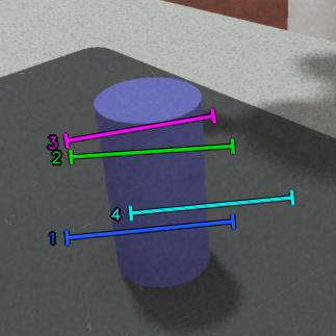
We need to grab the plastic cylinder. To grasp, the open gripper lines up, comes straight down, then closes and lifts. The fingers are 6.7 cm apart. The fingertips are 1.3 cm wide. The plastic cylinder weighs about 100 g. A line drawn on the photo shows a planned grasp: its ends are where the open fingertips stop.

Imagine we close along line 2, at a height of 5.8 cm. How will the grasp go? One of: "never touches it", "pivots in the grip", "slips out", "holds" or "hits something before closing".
holds
